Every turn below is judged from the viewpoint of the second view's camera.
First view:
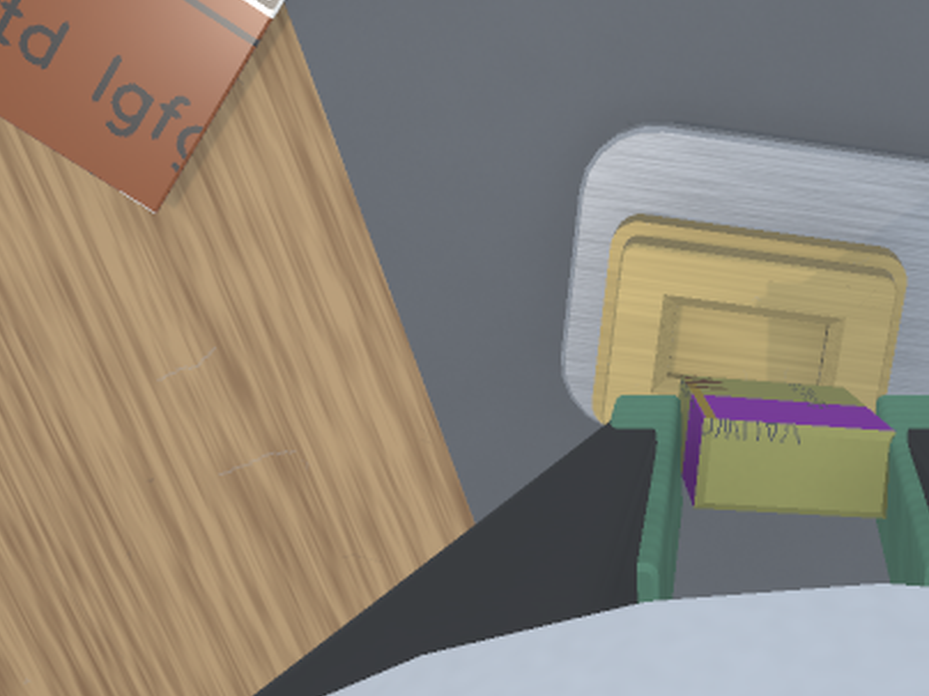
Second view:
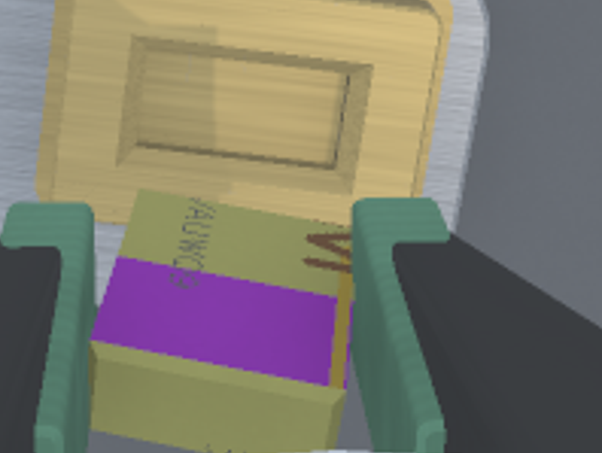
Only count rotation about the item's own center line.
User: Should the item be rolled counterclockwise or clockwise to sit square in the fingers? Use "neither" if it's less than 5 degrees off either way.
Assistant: Counterclockwise
